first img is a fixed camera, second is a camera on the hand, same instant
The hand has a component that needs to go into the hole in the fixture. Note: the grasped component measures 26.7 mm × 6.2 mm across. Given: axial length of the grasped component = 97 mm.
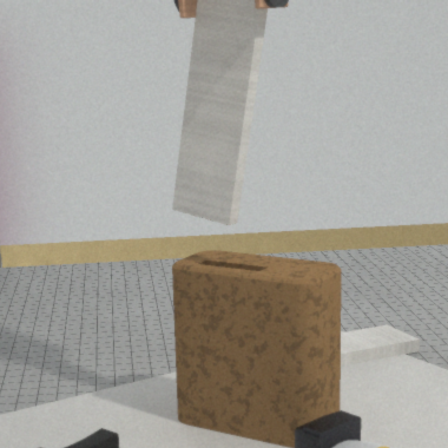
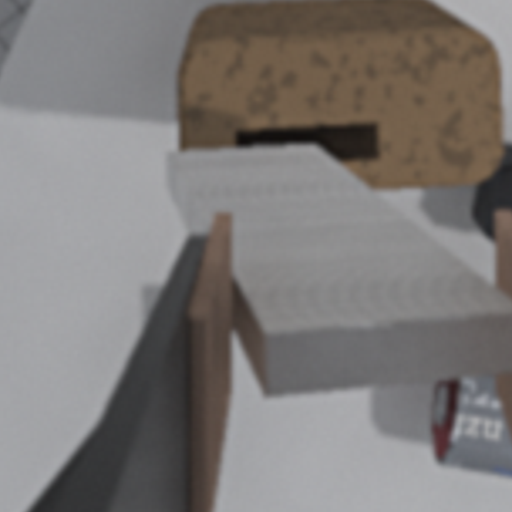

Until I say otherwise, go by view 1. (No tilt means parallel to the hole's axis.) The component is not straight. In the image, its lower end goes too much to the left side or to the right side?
left
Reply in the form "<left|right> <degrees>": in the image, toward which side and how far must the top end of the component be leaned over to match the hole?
left 9
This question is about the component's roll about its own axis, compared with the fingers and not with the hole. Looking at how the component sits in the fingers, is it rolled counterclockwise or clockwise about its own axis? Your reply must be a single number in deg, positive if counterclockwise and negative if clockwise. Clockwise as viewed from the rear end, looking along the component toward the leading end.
0
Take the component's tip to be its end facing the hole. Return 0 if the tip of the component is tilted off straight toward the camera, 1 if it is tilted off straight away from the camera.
1
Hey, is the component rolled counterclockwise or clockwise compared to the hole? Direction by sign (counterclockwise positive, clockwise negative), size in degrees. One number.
-2
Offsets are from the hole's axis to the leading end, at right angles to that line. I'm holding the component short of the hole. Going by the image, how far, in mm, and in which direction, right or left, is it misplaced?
10.4 mm, left
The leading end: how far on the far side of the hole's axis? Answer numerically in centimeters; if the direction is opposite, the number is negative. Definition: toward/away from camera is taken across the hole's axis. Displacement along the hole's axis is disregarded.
0.76
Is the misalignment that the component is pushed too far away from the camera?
Yes
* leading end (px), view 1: (204, 216)
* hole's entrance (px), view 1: (232, 265)
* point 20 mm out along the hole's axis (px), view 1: (231, 214)
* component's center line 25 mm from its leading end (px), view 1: (212, 153)
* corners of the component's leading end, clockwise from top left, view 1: (172, 209), (180, 207), (237, 223), (228, 225)
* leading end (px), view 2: (241, 165)
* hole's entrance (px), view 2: (307, 145)
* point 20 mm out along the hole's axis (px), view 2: (314, 170)
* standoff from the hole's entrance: 1.81 cm
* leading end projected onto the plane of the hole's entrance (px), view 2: (241, 142)
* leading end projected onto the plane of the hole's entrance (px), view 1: (205, 261)
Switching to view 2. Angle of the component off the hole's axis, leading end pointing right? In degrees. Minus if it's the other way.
-9
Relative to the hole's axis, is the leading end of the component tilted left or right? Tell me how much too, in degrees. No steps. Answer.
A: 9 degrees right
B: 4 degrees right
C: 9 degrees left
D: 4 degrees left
C
